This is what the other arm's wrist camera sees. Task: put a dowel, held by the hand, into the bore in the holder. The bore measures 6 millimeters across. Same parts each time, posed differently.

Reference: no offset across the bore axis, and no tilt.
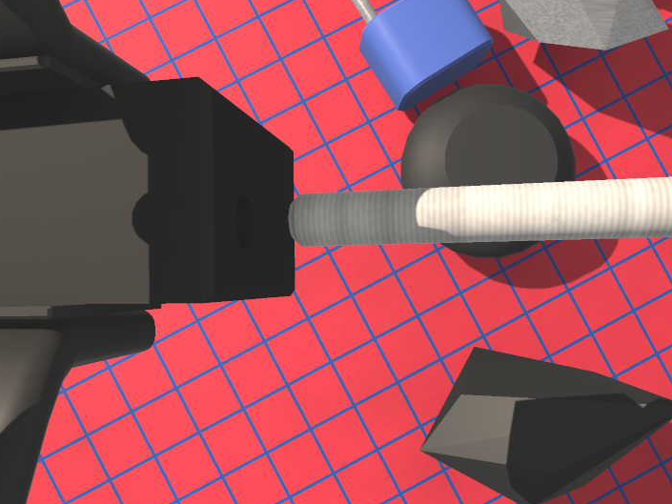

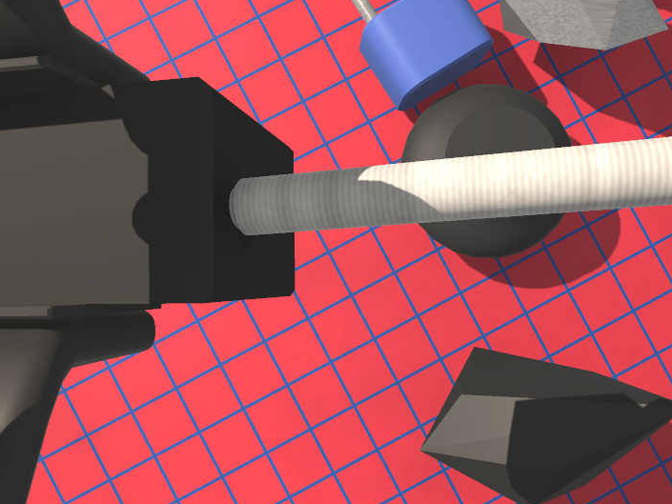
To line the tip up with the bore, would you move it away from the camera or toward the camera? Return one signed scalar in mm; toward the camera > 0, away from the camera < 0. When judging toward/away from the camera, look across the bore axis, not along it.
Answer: -5.5
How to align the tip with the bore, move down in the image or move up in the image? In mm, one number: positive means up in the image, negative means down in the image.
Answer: -1.5
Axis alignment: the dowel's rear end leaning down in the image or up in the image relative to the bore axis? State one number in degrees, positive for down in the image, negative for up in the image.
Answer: -2
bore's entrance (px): x=244, y=222
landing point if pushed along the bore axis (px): x=225, y=208
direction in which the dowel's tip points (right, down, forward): [-0.96, 0.05, 0.26]

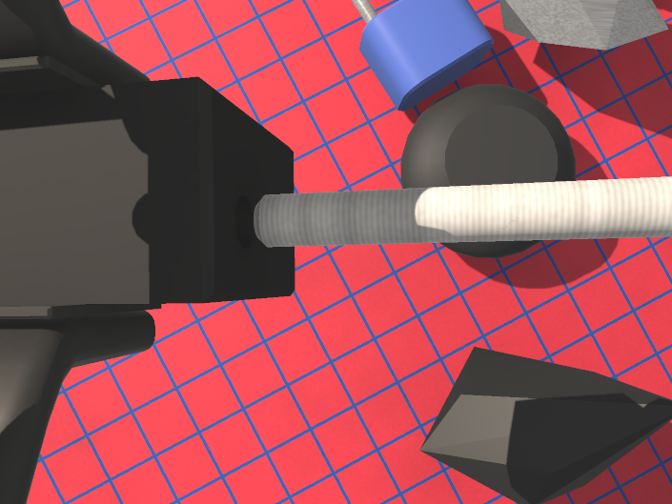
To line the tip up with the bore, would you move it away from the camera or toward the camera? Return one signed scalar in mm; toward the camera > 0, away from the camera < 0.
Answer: -0.1
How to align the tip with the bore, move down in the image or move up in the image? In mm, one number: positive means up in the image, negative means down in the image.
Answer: -0.1
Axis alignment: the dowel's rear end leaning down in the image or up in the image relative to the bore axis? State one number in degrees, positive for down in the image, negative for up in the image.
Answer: 0
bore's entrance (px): x=244, y=222
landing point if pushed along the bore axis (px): x=244, y=221
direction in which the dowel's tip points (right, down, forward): [-0.98, 0.01, 0.22]

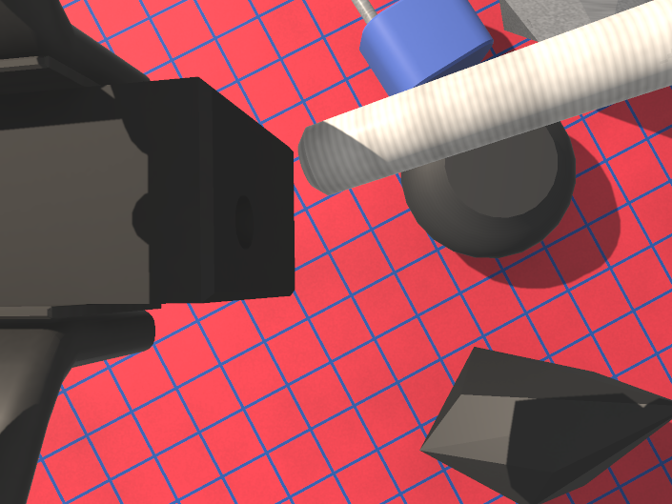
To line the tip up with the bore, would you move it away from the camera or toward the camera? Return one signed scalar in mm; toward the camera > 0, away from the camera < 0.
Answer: -15.7
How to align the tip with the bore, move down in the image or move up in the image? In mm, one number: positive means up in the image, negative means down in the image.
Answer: -5.0
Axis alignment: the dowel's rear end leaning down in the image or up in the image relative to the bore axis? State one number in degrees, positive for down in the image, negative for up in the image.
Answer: -15
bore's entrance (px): x=244, y=222
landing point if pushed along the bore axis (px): x=178, y=172
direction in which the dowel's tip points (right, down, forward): [-0.91, 0.25, 0.32]

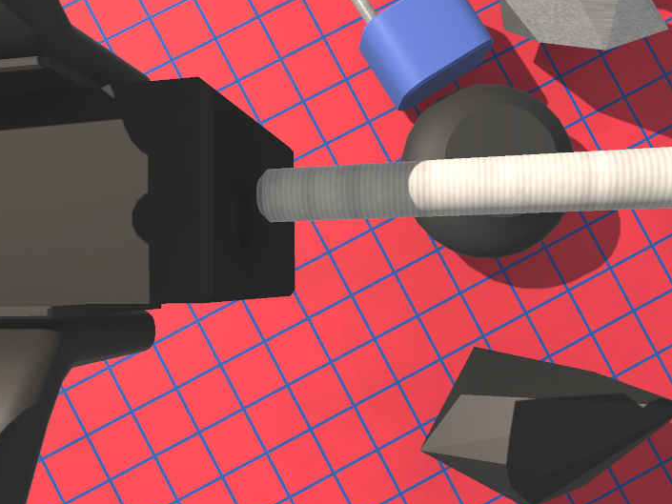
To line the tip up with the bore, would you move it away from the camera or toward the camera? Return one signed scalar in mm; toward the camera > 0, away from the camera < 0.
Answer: -0.4
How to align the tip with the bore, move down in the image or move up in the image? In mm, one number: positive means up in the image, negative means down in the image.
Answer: -2.8
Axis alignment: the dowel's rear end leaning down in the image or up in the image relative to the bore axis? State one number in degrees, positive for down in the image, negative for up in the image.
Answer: 0
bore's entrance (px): x=244, y=222
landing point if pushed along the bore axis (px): x=242, y=197
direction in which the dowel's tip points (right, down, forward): [-0.98, 0.01, 0.22]

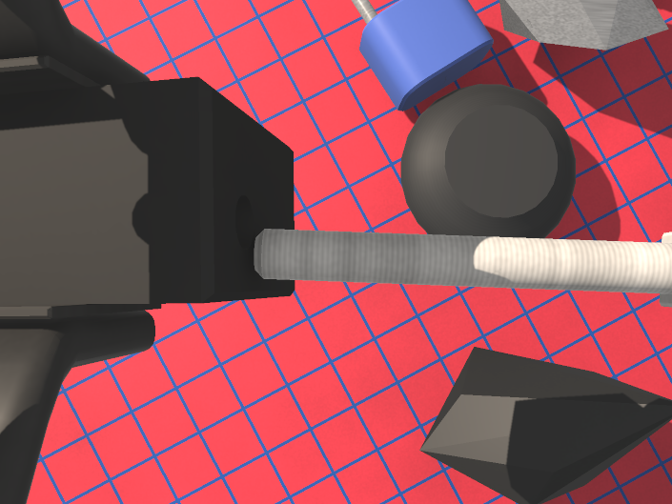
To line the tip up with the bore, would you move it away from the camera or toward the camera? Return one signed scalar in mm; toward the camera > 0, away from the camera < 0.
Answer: 1.8
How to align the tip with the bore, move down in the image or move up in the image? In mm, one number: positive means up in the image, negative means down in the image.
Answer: 3.5
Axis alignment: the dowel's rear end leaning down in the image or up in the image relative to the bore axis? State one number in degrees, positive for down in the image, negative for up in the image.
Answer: 4
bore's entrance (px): x=244, y=222
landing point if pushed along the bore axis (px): x=251, y=253
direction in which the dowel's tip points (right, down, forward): [-1.00, -0.04, 0.02]

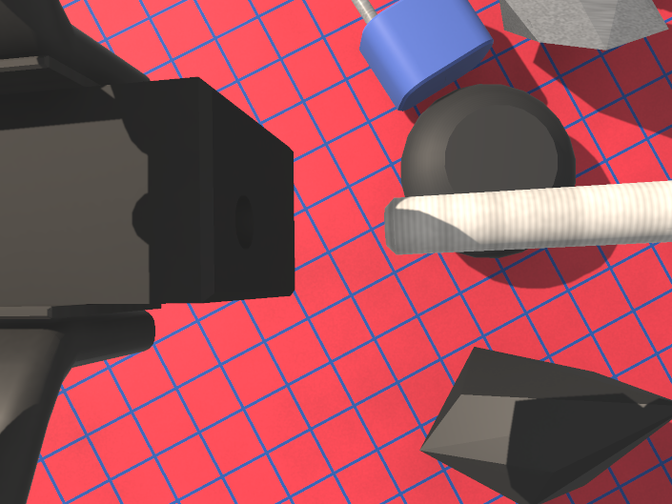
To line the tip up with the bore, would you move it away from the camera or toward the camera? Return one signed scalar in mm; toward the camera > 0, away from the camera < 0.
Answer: -2.8
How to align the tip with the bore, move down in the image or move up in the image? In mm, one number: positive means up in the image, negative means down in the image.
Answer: 1.0
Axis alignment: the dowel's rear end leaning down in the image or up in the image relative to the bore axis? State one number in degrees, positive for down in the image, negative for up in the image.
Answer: -1
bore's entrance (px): x=244, y=222
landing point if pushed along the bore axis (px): x=236, y=231
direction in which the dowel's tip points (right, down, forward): [-0.98, 0.04, 0.17]

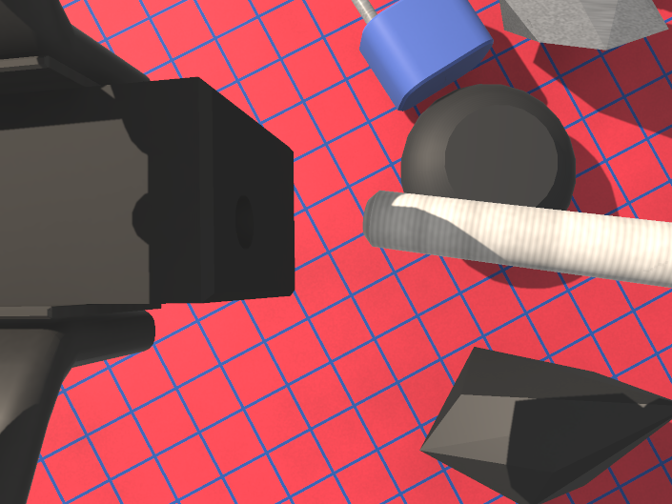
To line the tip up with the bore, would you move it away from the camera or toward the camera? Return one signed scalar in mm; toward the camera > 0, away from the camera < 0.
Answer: -2.7
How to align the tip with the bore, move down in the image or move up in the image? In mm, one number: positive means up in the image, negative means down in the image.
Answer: 0.0
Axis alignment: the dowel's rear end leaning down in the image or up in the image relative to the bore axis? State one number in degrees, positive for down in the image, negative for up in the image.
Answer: 9
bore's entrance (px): x=244, y=222
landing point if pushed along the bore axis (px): x=236, y=222
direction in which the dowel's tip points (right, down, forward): [-0.95, -0.15, 0.29]
